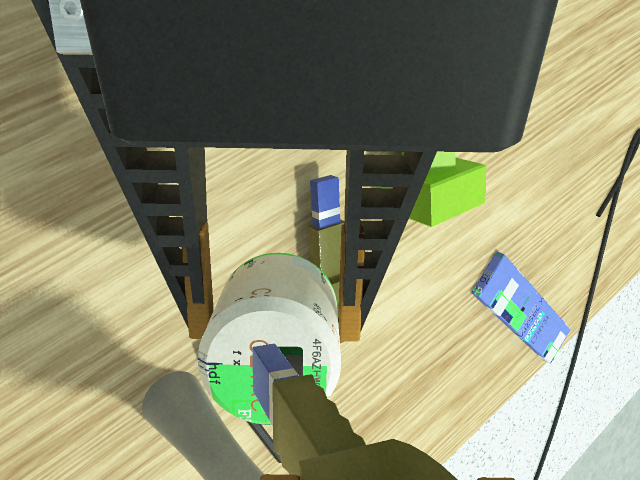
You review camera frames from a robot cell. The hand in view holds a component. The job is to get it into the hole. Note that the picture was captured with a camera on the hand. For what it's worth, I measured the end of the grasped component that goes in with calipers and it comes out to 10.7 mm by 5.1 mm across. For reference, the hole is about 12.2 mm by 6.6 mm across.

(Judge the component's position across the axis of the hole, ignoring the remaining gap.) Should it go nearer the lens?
No
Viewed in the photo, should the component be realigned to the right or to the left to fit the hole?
Right
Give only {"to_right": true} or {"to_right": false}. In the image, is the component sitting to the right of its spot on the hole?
{"to_right": false}
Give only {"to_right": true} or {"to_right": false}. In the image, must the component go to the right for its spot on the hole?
{"to_right": true}
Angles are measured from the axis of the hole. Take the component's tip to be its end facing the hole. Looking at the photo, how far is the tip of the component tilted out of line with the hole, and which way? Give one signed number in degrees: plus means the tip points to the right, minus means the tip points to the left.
-21°
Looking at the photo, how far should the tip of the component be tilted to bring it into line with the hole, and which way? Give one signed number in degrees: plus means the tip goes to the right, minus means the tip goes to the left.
21°
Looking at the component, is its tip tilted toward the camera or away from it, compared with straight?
away
